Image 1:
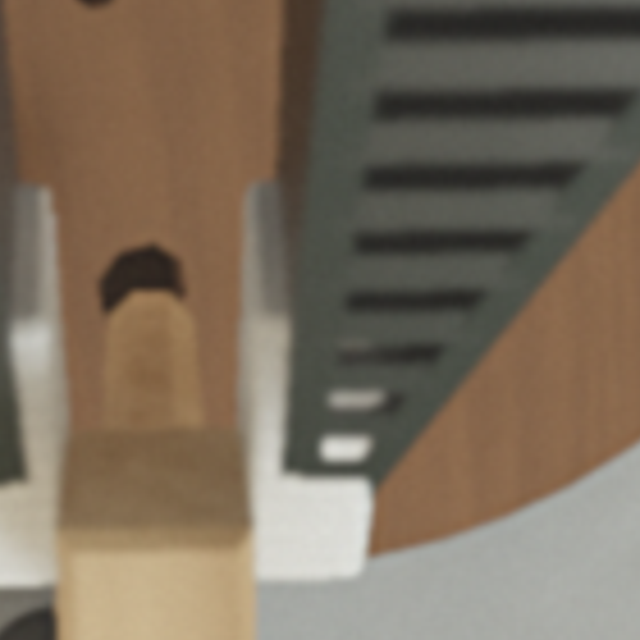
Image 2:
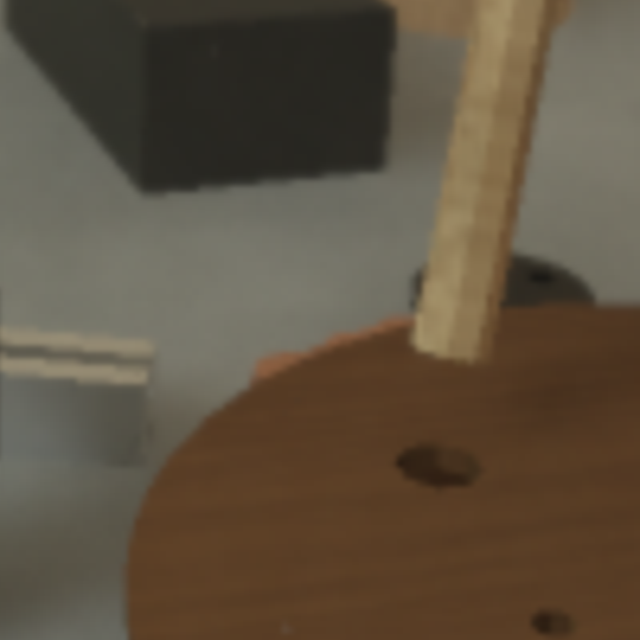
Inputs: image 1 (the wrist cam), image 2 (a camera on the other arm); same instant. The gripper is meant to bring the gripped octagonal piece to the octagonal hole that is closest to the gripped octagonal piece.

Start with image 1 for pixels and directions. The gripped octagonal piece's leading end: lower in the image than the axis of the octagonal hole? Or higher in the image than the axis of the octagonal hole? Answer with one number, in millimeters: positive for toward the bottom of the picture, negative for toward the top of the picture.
-0.7

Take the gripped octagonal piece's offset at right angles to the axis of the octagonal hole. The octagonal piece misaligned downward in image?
No

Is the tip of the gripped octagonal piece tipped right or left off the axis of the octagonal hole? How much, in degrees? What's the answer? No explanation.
right, 17°

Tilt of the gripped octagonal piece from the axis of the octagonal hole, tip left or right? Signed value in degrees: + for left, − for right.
-17

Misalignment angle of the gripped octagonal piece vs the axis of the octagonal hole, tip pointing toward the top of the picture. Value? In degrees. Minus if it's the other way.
-11

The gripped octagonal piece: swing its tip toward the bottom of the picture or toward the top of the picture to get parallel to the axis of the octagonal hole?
up
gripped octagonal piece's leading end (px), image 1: [151, 333]
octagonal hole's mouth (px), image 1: [142, 288]
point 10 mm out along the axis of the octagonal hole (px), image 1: [175, 330]
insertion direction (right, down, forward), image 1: [-0.34, -0.49, 0.81]
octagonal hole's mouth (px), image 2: [439, 465]
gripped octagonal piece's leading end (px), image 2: [449, 354]
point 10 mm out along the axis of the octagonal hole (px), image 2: [448, 378]
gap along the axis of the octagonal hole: 11.3 mm
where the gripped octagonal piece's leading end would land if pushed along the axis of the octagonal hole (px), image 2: [439, 452]
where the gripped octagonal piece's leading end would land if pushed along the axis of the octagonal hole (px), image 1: [114, 284]
